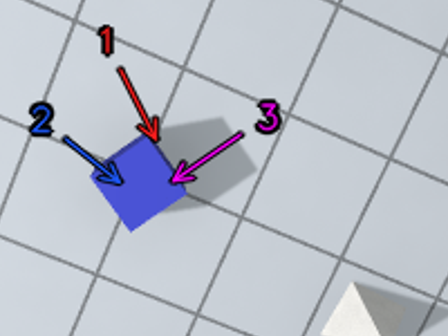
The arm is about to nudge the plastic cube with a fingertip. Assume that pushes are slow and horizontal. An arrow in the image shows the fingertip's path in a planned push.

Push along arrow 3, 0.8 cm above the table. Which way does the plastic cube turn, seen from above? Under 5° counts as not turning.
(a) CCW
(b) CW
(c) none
b
